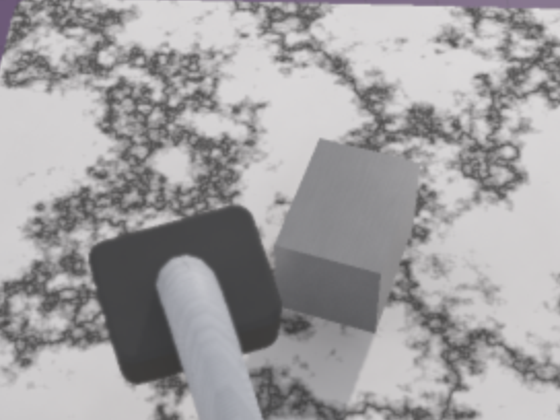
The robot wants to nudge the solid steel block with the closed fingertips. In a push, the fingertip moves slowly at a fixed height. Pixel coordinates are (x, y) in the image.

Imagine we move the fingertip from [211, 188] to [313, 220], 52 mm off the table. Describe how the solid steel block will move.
It slides, and turns counterclockwise by about 30° (seen from above).

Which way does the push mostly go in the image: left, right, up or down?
right
